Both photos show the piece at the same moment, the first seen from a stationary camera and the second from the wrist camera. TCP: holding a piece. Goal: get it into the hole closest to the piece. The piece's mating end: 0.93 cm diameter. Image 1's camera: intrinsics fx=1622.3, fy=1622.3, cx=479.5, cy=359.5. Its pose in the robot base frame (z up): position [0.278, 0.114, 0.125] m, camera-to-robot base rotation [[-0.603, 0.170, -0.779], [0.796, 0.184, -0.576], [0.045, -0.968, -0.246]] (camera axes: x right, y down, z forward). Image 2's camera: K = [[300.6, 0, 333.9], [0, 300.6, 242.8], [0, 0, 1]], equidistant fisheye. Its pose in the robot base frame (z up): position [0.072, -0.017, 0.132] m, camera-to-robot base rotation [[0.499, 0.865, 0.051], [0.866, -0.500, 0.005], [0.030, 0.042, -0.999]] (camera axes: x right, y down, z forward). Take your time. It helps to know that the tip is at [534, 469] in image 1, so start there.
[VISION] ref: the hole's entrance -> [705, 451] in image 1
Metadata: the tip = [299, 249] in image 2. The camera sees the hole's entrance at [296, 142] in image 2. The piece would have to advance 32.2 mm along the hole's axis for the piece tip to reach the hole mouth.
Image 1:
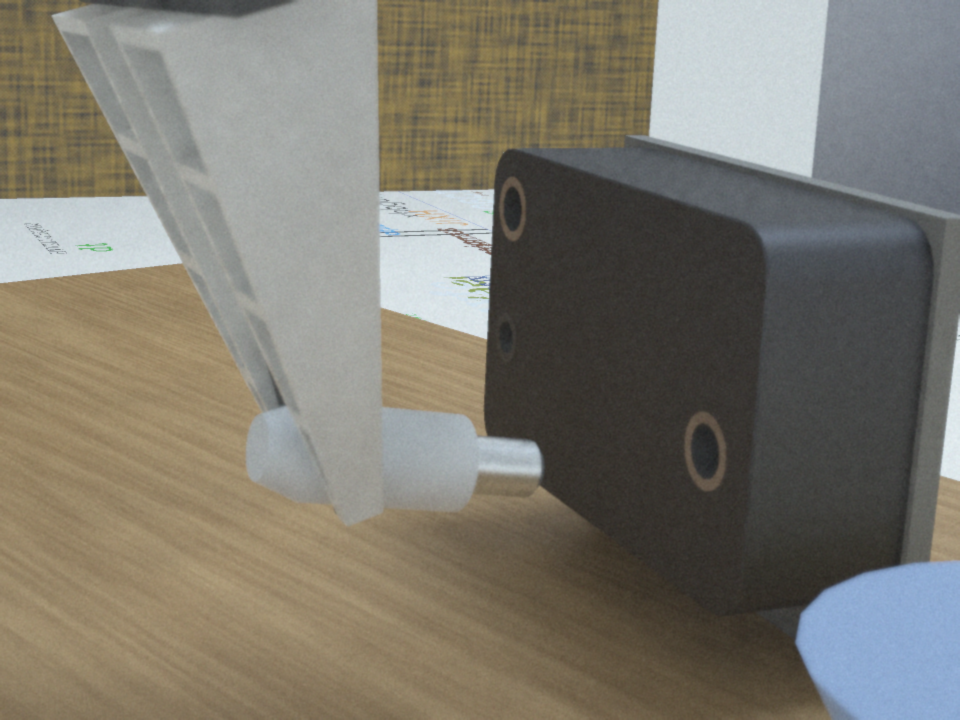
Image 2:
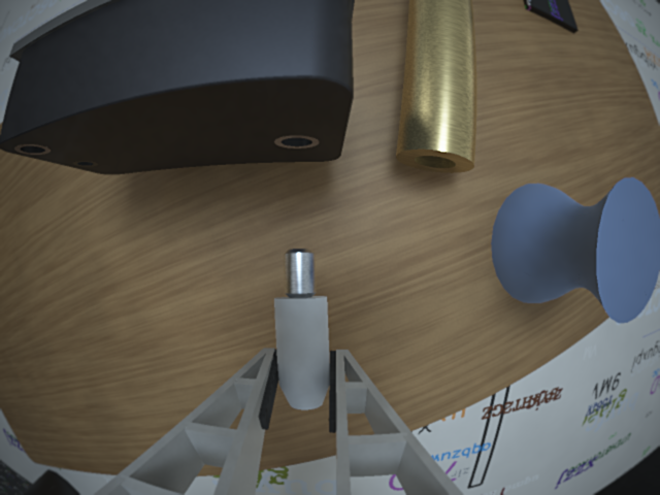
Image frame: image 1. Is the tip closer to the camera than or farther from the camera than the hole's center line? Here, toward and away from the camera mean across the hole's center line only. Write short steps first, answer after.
Image 1: tip at [534, 469], hole at [705, 451]
Image 2: tip at [299, 249], hole at [296, 142]
Let g be the gap along the axis, d the offset away from image 1's camera, and s the offset downward in image 1
s ≈ 0.4 mm
In image 1 it looks 27.3 mm out along the axis: 0.86 g + 0.51 d = 27.3
In image 2 it looks 0.9 mm across the axis (right is positive): -0.9 d + 0.43 s = 0.9
Solving: g = 32.2 mm, d = -0.8 mm
So: Closer

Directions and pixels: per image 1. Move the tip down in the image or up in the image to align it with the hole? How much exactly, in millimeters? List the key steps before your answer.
Tip at [534, 469], hole at [705, 451]
Gap along the axis ≈ 32.2 mm
Pushed straight in, it lands at [707, 453]
Its miss has a component of 2.4 px down in the image
Scale that way ≈ 5.95 px/mm
Offset = 2.4 / 5.95 = 0.4 mm
So: Up, 0.4 mm

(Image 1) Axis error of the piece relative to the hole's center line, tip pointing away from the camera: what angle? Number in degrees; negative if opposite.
5

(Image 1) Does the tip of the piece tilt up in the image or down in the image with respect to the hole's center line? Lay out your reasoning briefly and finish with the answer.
Tip at [534, 469]
30 mm back along its center line: [362, 455]
If it were straight, that would be at [356, 485]
The difference has a component of 28.6 px up in the image
At about 6.56 px/mm, that's 28.6 / 6.56 = 4.4 mm
Its back end leans asin(4.4 / 30) = 8° that way, so its tip points down in the image
So: Down

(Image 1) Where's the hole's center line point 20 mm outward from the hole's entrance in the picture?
[599, 460]

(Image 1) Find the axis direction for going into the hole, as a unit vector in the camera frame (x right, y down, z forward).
[0.92, -0.06, 0.39]

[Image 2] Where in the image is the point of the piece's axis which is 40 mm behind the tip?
[304, 382]

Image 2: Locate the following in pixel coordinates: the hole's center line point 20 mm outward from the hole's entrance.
[295, 208]

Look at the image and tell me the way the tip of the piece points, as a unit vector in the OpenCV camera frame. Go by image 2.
[-0.04, -0.99, 0.12]

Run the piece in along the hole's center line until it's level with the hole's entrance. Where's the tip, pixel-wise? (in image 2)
[299, 142]
